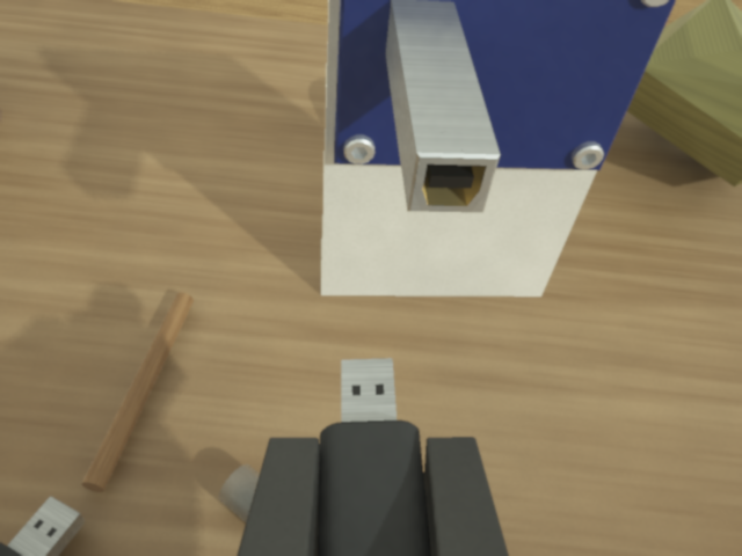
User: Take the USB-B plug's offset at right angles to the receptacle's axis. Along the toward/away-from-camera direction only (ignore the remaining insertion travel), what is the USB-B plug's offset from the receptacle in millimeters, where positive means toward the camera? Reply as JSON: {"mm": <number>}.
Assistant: {"mm": -23.6}
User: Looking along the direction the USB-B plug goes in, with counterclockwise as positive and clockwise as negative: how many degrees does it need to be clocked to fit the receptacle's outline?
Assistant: -5°
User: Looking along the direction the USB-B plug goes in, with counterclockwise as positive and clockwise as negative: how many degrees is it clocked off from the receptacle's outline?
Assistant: 5°
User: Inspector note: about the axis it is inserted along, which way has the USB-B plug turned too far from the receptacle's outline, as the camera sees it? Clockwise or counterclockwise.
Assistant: counterclockwise
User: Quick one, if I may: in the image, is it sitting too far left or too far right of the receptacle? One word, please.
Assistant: left
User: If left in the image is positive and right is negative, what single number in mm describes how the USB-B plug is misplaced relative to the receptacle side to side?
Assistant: +16.4 mm
